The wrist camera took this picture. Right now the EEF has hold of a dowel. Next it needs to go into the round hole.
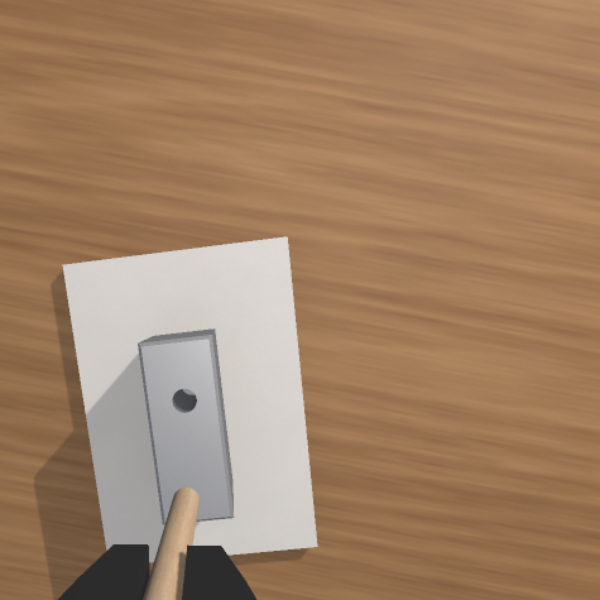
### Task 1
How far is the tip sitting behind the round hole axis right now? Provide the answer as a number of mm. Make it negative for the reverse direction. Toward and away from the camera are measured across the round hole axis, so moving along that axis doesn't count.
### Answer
+18.7
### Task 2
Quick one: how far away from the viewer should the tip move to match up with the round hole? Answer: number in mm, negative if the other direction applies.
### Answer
-18.7
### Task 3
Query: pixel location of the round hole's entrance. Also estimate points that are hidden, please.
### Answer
[184, 400]
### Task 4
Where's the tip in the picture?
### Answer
[186, 498]
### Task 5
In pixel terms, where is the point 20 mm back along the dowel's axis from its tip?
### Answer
[178, 534]
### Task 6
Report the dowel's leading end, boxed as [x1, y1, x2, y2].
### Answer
[176, 489, 196, 508]
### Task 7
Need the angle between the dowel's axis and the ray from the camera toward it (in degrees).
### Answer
23
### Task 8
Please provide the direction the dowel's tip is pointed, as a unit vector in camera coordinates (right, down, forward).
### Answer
[0.04, -0.13, 0.99]
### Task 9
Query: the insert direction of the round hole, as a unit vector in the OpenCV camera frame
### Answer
[0.03, -0.13, 0.99]
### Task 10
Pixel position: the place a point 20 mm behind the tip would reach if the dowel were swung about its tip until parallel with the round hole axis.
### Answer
[179, 534]
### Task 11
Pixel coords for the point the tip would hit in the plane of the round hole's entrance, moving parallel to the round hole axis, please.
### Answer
[194, 462]
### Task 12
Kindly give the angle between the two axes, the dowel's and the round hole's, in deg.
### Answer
0
